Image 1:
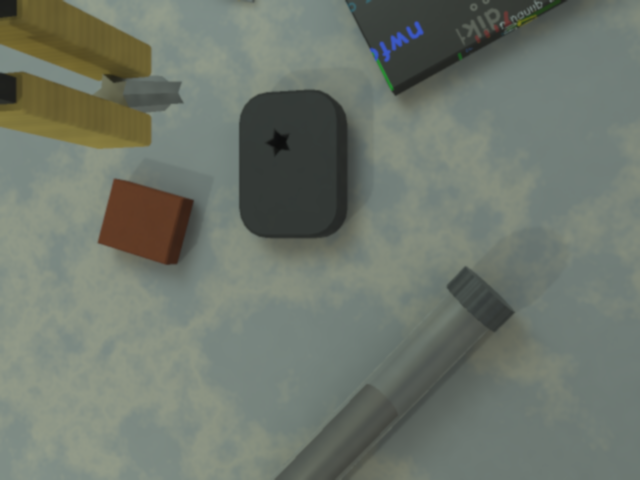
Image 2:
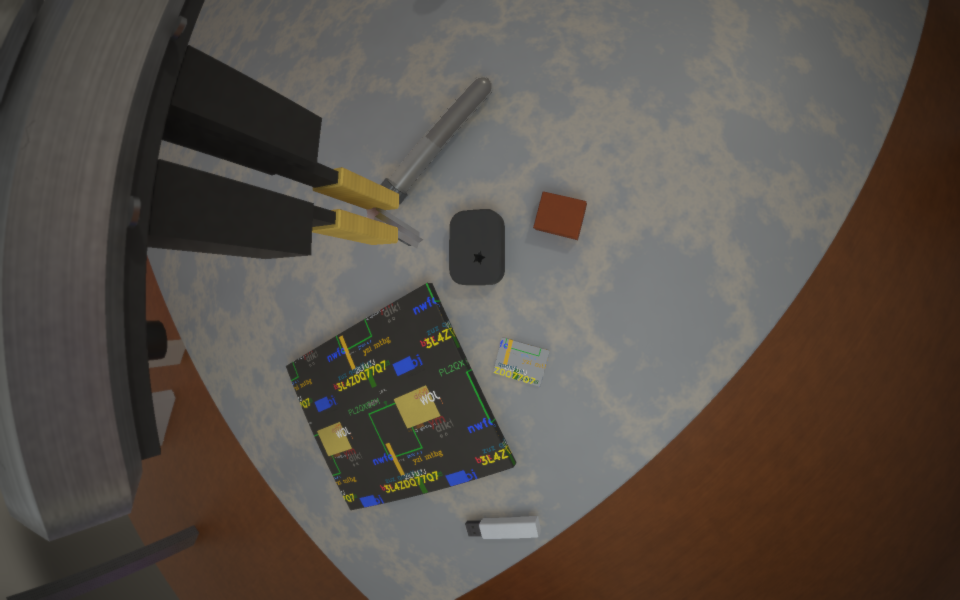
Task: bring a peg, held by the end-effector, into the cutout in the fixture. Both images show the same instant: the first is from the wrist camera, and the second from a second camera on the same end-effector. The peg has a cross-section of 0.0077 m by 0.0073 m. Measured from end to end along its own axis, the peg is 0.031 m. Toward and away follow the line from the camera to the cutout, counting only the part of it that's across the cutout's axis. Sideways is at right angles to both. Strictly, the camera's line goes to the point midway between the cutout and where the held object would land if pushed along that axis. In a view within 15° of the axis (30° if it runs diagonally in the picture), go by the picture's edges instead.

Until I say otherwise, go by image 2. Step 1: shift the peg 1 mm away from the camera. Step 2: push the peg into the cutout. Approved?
No. That move goes the wrong way. Tilt the peg's back end 10 degrees down in the image and 9 degrees towards the camera, pivoting on its tip. Shift the peg 1 mm towards the camera. Then push it straight in.
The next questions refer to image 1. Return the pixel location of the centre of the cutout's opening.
[278, 142]
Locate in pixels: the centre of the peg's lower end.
[168, 93]
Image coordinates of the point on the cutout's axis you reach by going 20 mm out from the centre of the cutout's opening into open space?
[258, 133]
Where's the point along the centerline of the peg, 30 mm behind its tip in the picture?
[112, 95]
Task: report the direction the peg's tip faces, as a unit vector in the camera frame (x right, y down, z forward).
[0.15, -0.20, 0.97]
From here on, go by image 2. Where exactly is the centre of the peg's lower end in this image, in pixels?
[415, 240]
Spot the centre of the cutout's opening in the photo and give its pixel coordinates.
[478, 257]
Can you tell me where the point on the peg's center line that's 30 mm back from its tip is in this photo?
[372, 214]
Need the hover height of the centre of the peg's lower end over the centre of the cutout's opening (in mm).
81 mm
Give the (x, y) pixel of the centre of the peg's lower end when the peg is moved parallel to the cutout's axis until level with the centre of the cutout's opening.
[477, 257]
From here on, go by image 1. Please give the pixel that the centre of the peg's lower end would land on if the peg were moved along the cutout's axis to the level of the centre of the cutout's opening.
[281, 142]
